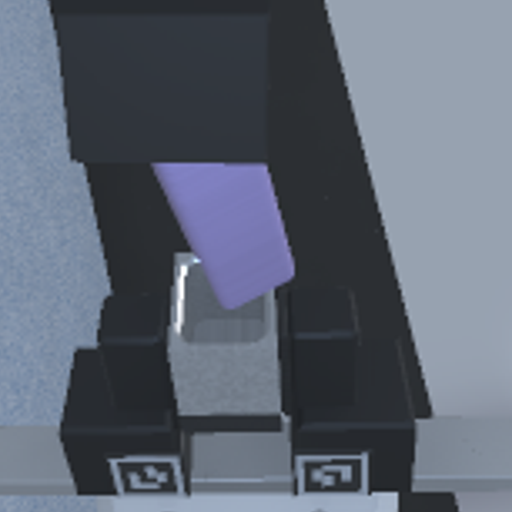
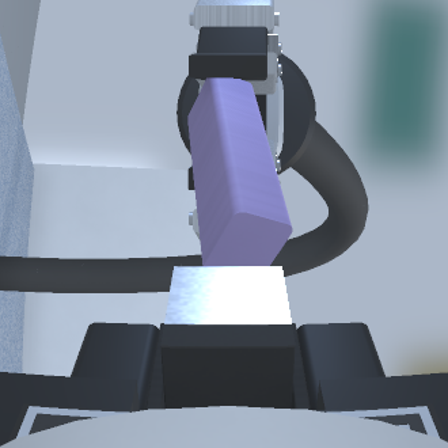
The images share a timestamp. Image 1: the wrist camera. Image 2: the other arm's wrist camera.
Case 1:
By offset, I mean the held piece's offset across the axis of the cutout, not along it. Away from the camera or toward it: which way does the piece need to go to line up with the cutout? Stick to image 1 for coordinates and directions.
away

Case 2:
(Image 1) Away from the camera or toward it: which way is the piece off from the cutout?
toward

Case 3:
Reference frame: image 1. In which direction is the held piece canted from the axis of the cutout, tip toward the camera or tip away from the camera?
away

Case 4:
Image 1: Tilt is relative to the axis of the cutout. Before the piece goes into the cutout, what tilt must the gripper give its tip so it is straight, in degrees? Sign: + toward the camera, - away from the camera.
+18°

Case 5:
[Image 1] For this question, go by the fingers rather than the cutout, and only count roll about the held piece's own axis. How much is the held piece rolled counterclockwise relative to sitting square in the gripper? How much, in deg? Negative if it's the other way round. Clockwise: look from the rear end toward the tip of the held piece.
21

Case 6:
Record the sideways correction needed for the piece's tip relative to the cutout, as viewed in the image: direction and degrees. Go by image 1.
Left, 8°

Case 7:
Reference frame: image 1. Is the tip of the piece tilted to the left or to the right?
The tip is tilted to the right.

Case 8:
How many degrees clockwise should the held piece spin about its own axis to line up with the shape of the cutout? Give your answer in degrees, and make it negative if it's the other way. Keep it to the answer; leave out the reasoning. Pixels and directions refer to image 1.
24

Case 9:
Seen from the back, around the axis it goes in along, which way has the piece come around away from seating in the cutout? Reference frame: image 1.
Counterclockwise

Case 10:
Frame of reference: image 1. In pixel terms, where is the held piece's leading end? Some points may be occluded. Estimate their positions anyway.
(237, 249)

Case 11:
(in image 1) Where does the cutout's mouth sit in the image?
(223, 297)

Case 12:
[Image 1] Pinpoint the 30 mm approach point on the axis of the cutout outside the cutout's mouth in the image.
(209, 180)

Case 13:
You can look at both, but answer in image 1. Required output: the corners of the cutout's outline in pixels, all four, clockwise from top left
(185, 260), (262, 257), (265, 339), (179, 341)

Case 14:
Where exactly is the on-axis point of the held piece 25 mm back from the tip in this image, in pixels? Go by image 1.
(209, 175)

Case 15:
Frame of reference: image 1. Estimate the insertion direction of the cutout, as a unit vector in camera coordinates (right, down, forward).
[0.10, 0.82, 0.57]

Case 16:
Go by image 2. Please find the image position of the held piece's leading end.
(247, 250)

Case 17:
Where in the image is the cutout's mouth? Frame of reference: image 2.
(228, 323)

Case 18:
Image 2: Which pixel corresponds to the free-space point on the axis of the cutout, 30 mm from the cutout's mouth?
(228, 254)

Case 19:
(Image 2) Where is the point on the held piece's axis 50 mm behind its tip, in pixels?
(224, 125)

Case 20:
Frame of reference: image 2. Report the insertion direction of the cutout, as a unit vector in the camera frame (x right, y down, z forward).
[0.00, 0.31, -0.95]

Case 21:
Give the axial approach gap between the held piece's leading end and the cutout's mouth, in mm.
19.4 mm

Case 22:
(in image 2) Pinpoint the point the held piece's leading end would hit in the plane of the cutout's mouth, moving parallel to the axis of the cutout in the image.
(249, 294)

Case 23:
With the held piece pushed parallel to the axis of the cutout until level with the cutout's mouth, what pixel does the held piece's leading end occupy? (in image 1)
(244, 322)
